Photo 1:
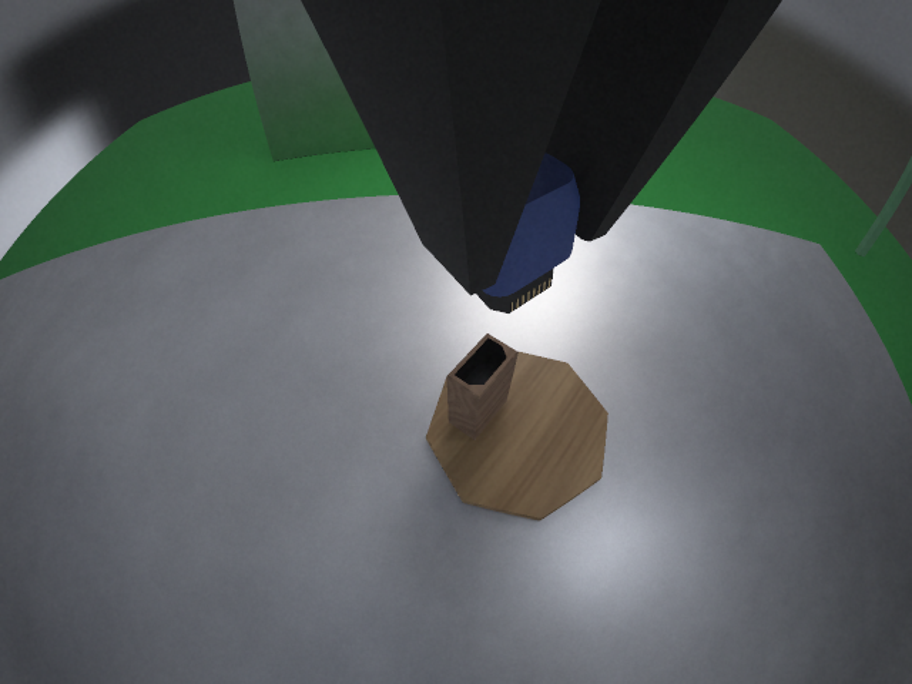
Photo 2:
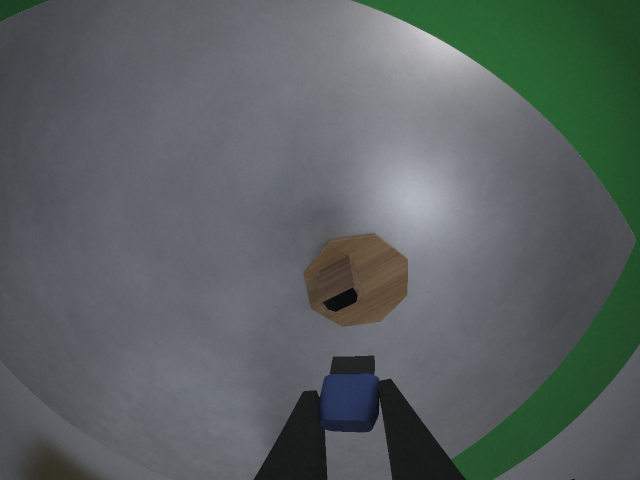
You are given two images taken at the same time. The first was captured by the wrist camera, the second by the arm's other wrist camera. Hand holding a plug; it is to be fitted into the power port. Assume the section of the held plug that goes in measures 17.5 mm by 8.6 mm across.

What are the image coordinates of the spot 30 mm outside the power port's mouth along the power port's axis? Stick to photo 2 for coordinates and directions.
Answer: [345, 340]

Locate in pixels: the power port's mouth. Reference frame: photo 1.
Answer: [483, 363]

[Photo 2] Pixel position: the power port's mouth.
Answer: [341, 301]

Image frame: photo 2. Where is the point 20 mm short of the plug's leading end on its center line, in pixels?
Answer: [349, 401]

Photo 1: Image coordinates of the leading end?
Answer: [518, 287]

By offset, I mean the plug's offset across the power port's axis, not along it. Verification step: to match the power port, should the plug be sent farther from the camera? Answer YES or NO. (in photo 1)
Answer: YES

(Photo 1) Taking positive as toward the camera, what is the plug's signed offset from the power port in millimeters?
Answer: +3 mm

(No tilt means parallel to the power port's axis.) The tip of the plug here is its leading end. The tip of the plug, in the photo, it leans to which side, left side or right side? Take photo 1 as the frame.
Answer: right

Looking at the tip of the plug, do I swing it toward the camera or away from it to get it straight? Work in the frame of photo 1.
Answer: Toward

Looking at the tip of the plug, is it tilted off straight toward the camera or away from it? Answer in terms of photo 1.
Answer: Away

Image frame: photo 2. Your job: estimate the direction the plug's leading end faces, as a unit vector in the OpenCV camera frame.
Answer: [0.18, -0.47, 0.87]

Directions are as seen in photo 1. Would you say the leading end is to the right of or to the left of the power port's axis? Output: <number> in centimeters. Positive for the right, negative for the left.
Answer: +0.6

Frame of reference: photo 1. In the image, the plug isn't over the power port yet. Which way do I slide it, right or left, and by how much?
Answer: Left, 6 mm

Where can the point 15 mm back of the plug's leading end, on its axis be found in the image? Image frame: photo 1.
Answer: [519, 243]

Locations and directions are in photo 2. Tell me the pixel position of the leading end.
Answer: [354, 362]

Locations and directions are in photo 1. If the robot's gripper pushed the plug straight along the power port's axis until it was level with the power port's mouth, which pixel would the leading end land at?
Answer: [502, 375]

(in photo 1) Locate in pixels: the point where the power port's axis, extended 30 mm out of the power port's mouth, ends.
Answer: [490, 297]

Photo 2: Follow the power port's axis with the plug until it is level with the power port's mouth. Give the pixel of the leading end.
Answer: [348, 310]

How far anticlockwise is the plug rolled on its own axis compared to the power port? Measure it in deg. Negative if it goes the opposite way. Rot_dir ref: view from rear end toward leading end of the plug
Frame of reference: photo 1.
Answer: -19

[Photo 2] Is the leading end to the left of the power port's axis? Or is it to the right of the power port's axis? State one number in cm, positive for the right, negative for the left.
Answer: +0.3

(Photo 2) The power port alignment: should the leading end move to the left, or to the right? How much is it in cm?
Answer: 0.3 cm left

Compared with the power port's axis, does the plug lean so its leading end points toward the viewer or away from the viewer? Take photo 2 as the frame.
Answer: Toward
